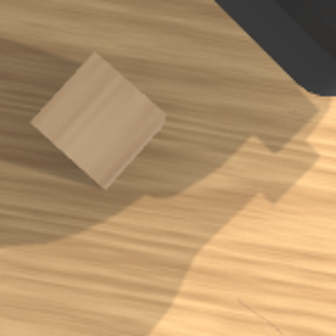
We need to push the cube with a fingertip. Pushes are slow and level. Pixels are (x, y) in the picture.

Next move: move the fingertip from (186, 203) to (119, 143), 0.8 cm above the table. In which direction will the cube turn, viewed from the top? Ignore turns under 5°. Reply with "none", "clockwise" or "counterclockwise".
none
